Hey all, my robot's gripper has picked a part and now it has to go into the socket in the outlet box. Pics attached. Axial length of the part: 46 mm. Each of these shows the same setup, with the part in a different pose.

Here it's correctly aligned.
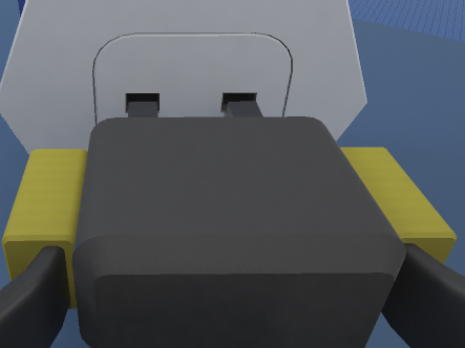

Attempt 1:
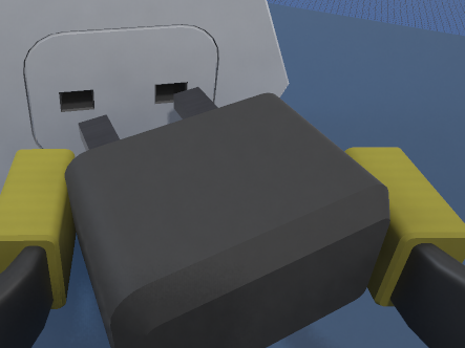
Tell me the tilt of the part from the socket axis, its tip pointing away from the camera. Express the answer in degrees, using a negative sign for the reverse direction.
-3
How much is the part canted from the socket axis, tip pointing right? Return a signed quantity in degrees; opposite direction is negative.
-13

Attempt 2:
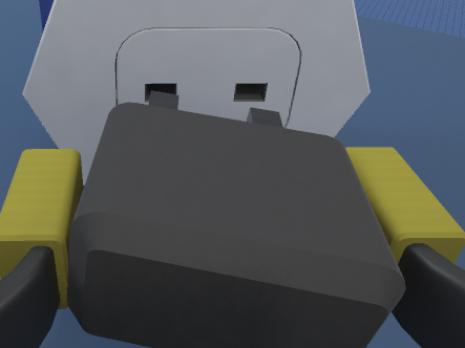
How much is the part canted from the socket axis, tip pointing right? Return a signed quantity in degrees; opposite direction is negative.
8

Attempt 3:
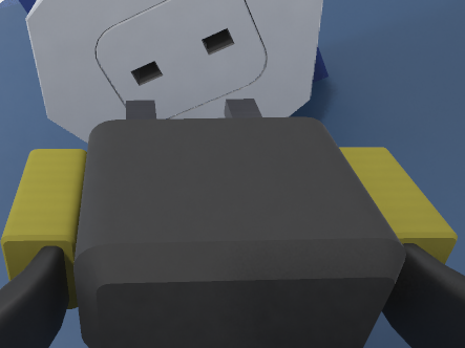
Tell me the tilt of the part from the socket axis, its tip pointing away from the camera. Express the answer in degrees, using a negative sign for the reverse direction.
-2
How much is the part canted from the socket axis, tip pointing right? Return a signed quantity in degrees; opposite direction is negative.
-1
